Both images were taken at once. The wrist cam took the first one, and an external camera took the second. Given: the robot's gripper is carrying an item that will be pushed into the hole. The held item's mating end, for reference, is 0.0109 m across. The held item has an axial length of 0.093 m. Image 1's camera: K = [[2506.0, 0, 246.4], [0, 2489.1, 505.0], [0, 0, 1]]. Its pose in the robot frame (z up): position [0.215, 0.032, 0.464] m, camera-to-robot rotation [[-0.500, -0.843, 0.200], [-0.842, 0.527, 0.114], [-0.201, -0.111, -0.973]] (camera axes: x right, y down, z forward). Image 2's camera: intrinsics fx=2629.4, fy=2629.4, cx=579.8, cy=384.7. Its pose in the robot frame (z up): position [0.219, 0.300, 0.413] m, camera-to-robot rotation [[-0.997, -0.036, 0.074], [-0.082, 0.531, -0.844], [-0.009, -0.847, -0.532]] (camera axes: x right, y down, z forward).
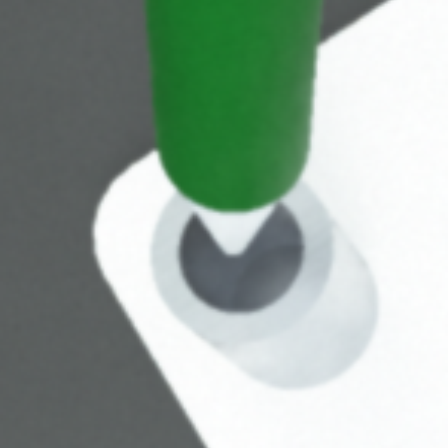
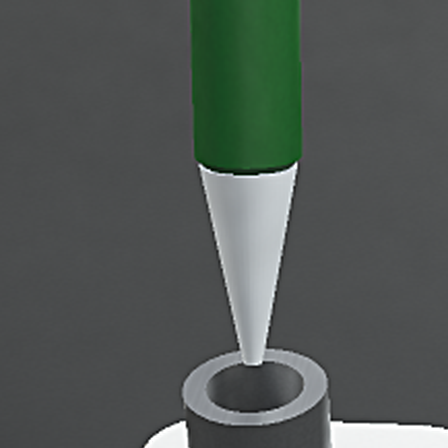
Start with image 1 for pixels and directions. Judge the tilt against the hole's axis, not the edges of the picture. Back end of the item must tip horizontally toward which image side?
Left
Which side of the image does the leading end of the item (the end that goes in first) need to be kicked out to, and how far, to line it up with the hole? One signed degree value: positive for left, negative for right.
-11.9°
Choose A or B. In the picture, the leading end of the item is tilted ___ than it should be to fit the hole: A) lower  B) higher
A
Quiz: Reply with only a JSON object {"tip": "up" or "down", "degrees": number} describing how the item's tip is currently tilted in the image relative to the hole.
{"tip": "down", "degrees": 6.5}
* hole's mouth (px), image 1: (240, 251)
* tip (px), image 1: (233, 243)
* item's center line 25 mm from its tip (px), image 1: (233, 138)
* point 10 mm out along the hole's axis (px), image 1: (216, 226)
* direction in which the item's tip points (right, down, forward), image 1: [-0.01, 0.23, 0.97]
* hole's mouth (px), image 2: (255, 386)
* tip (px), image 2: (252, 362)
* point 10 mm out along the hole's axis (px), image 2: (248, 312)
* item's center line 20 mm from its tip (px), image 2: (249, 194)
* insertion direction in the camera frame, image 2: [0.01, 0.85, 0.53]
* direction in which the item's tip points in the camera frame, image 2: [-0.02, 0.95, 0.32]
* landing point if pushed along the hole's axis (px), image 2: (255, 386)
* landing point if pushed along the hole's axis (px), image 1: (240, 250)
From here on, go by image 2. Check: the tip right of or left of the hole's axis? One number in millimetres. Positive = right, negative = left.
0
